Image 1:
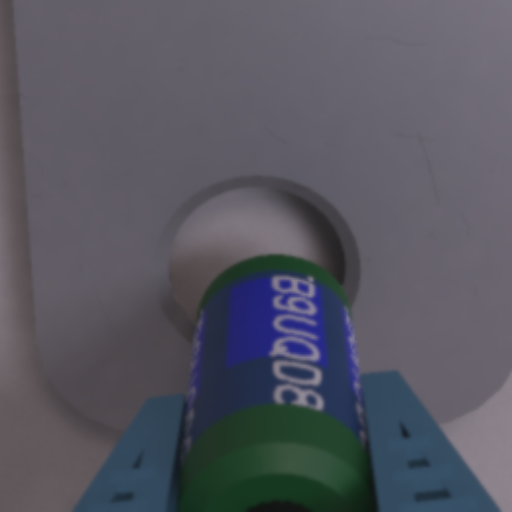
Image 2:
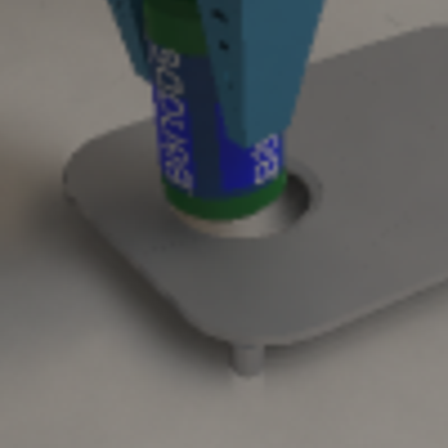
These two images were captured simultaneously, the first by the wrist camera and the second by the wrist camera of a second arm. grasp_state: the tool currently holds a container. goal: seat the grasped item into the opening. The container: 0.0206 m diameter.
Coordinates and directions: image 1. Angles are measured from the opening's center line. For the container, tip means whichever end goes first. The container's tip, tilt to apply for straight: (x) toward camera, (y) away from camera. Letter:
y
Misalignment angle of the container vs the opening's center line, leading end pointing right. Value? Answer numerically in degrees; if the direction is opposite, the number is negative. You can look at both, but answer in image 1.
-1
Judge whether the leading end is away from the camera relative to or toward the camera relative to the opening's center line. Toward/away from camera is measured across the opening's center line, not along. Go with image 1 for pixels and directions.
Away
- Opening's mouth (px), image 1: (257, 272)
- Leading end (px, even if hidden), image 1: (274, 314)
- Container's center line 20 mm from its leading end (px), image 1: (275, 408)
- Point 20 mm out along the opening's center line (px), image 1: (252, 349)
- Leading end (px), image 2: (225, 191)
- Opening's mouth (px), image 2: (241, 192)
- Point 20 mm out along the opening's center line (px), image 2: (239, 91)
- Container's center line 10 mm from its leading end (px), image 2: (221, 142)
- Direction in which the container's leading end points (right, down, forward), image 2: [0.03, 0.76, 0.65]
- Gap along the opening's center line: 3 mm
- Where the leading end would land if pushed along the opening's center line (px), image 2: (225, 207)
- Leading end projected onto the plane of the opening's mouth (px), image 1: (274, 302)
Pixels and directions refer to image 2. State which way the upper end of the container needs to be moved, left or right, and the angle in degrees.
Right, 2 degrees
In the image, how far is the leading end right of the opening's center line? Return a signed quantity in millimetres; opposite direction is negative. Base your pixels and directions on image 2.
-3
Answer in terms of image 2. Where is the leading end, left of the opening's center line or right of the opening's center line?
Left
